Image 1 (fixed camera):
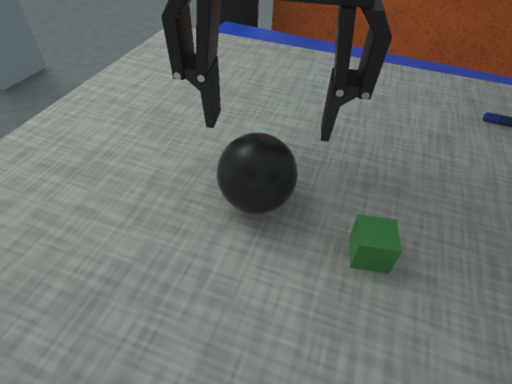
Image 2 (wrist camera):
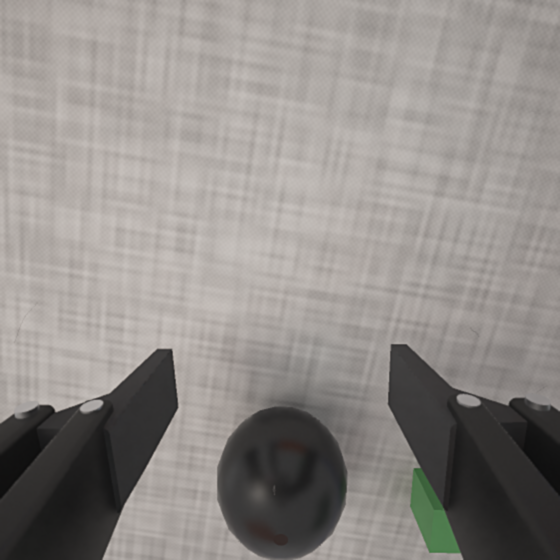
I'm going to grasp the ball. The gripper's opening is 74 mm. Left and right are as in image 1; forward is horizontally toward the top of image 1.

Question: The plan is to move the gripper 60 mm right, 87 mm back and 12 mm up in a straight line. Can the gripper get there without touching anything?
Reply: No.
